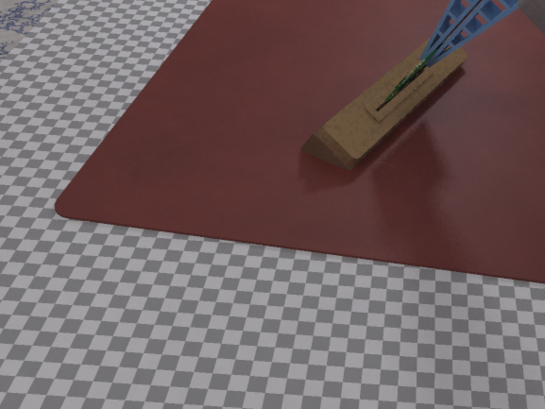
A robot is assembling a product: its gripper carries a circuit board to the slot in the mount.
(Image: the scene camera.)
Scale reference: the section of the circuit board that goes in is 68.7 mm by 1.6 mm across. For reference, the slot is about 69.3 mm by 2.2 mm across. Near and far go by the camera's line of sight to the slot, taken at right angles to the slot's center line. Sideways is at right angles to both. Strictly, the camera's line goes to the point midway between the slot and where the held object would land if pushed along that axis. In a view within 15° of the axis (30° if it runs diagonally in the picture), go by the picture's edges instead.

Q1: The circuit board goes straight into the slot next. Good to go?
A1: Yes. It's lined up and straight, so slide it straight in.
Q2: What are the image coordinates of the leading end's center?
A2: (410, 79)
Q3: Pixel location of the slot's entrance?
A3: (401, 89)
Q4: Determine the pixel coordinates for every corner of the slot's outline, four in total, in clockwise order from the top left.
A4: (375, 109), (422, 68), (424, 70), (378, 111)
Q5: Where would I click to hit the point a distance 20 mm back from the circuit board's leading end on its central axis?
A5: (424, 63)
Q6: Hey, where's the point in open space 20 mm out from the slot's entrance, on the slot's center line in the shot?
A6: (415, 73)
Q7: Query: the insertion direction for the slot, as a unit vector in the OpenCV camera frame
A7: [-0.53, 0.55, 0.65]
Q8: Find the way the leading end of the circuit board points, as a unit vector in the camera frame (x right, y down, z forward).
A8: [-0.53, 0.54, 0.65]
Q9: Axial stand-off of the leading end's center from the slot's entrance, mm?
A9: 12.0 mm
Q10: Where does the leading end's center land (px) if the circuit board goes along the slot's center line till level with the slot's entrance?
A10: (401, 89)
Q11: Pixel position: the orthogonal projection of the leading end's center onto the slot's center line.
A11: (409, 79)
